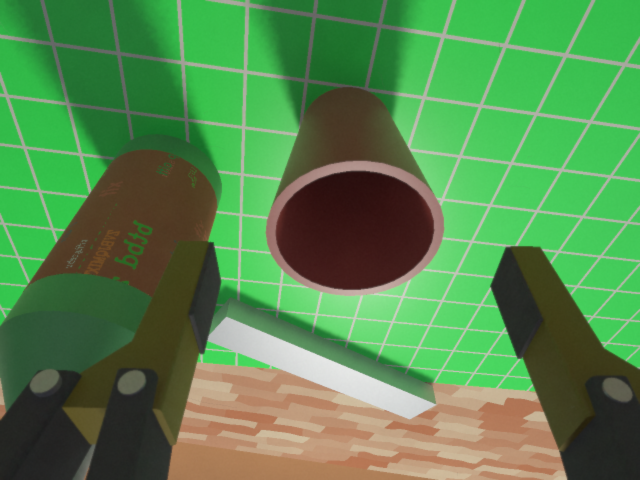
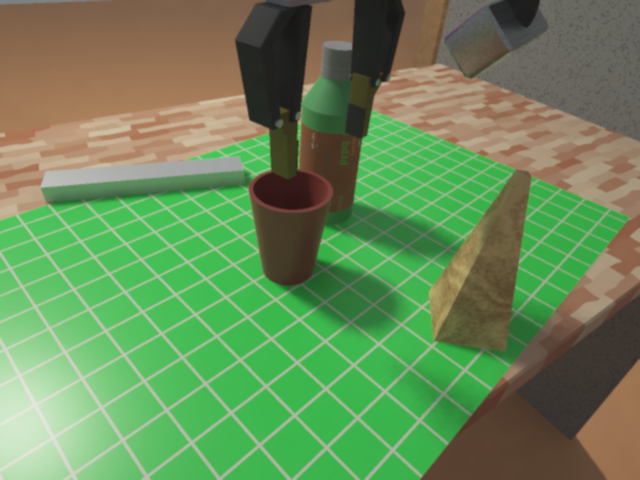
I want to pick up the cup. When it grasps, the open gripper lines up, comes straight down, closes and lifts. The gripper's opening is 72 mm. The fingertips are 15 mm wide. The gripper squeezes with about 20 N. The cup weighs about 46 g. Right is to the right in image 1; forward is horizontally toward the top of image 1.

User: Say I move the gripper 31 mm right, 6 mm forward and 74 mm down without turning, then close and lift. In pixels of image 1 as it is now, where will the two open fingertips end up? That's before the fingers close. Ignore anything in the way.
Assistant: (334, 111) and (526, 114)

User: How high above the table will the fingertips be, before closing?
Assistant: 45 mm

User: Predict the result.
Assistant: A finger hits the cup on the way in.
